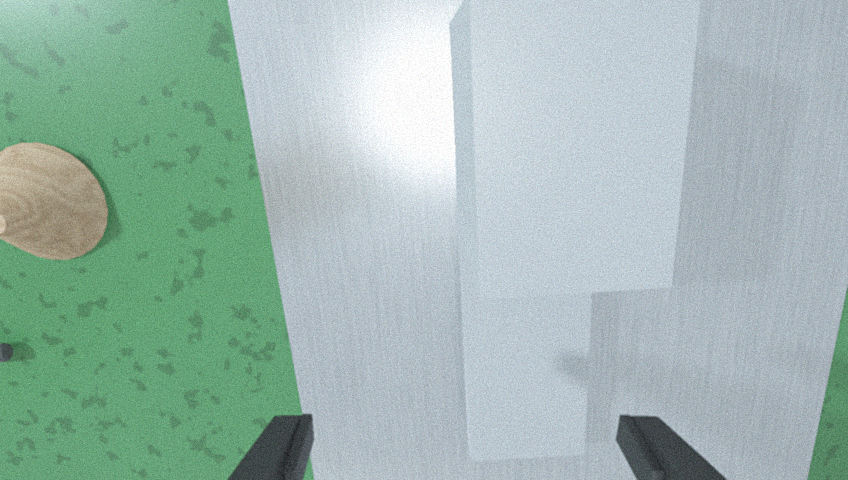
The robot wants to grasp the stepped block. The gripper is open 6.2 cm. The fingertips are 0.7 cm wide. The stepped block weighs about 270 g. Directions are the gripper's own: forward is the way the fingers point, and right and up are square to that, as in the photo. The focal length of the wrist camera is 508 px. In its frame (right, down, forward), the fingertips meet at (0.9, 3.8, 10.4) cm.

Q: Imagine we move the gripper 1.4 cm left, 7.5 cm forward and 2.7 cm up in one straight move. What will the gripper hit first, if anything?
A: The stepped block

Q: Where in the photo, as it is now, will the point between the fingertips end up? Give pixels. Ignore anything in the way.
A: (405, 203)

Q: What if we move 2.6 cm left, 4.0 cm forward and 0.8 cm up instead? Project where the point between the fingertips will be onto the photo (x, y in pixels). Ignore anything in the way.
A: (357, 304)

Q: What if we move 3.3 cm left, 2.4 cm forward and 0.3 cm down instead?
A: (325, 372)

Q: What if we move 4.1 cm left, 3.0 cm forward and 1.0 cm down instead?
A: (300, 384)
